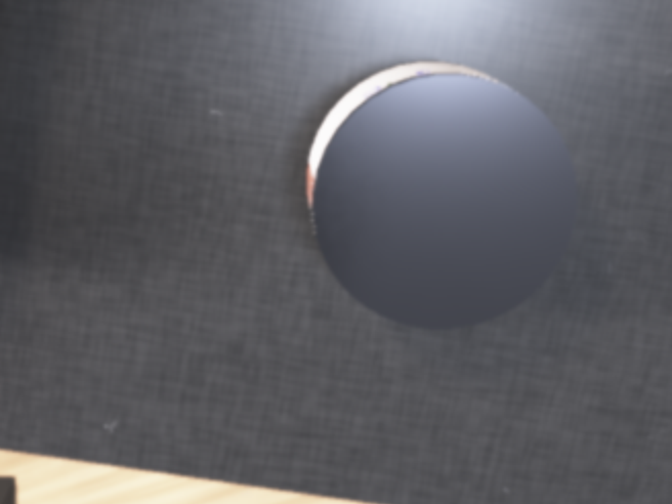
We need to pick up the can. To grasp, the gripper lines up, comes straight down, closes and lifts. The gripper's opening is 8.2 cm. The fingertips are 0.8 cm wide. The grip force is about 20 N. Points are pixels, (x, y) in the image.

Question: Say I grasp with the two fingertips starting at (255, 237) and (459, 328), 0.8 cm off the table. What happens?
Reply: A finger catches its edge, and pushes it aside.
